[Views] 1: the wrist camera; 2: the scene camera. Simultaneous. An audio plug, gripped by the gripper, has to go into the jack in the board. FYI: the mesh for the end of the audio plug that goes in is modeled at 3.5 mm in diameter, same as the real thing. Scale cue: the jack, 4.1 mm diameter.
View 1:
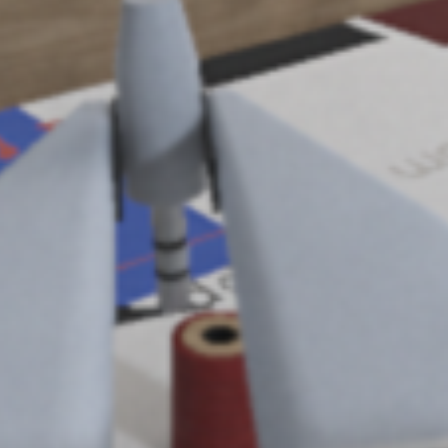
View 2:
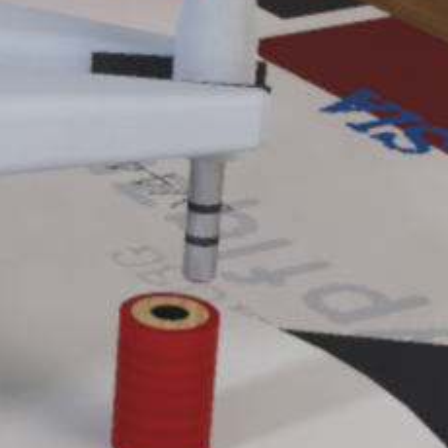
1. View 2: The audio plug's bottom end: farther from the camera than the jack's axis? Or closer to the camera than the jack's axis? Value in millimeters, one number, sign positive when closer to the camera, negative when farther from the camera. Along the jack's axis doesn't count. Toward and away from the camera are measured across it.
-4.7

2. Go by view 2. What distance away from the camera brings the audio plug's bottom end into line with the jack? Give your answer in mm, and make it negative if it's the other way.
-4.7

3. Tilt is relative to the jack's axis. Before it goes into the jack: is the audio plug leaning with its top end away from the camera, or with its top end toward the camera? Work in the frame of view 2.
away

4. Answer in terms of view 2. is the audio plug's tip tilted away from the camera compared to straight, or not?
no

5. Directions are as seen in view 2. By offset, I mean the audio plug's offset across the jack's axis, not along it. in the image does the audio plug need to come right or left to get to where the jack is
left

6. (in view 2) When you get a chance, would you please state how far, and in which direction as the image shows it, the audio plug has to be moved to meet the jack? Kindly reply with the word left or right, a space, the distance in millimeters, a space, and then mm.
left 2.7 mm
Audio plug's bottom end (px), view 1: (175, 307)
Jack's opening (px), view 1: (220, 335)
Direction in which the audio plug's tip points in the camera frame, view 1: [0.09, 0.95, 0.31]
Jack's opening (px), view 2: (169, 312)
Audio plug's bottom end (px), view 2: (198, 279)
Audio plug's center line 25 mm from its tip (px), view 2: (216, 44)
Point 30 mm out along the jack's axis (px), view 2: (190, 33)
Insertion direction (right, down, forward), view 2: [-0.05, 0.92, 0.40]
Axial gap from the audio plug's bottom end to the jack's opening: 1.9 mm
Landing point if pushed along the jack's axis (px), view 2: (197, 296)
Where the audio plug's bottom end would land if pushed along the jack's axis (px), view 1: (175, 322)

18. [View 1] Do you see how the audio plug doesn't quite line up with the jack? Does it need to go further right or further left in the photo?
It needs to go further right.

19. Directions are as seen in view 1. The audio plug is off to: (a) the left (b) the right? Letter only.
a
